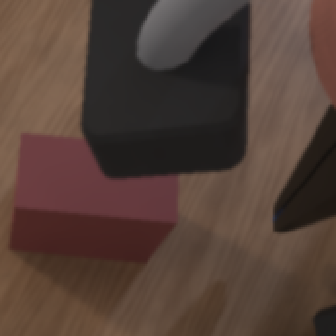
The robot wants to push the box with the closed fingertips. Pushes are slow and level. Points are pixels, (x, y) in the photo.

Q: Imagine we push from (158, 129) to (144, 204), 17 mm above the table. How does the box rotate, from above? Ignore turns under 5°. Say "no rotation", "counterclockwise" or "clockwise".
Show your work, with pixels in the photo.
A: In the photo, it goes mostly down.
The center of mass is at (88, 202). Projected to the push's height, it's at (85, 208).
The push's line passes right of the center of mass.
Pushing down, right of the center of mass, turns it clockwise.
Answer: clockwise
